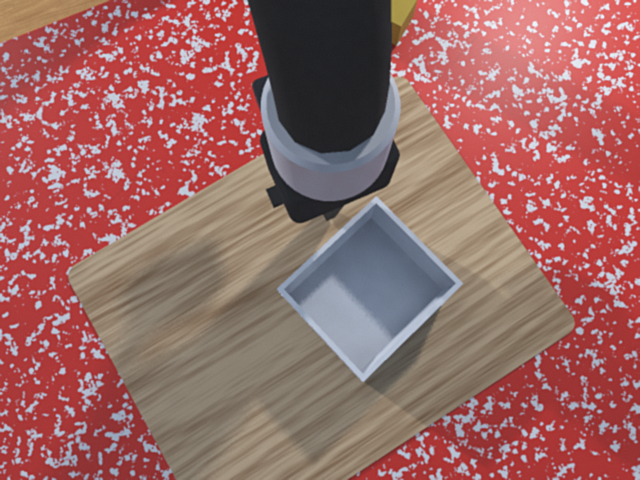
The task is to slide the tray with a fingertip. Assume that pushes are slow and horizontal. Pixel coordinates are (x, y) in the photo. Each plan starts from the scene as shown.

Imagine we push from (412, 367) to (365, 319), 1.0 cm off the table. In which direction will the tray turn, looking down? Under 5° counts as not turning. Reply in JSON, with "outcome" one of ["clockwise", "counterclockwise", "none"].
{"outcome": "clockwise"}

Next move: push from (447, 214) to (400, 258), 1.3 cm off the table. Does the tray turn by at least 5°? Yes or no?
No

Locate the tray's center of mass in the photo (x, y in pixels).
(366, 290)
